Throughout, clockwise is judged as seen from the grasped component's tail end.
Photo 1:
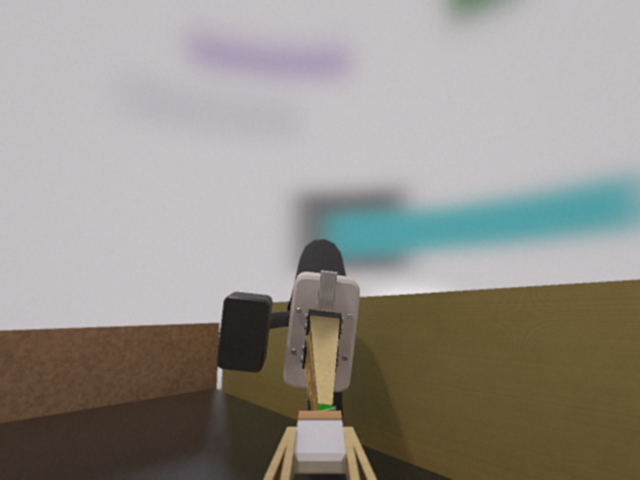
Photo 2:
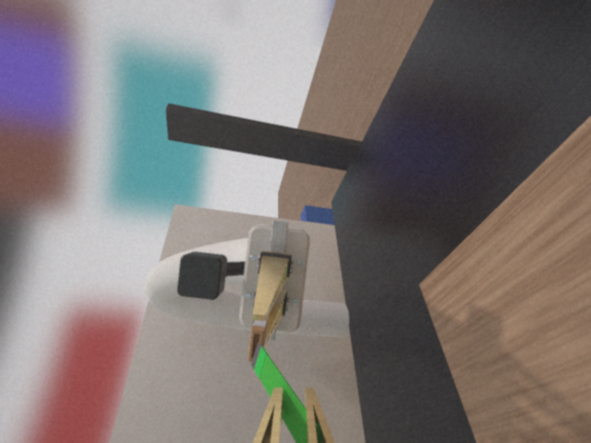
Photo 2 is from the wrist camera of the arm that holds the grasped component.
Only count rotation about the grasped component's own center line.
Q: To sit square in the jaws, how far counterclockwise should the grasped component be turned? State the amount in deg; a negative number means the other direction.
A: 19
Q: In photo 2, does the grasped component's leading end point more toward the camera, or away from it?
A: Away
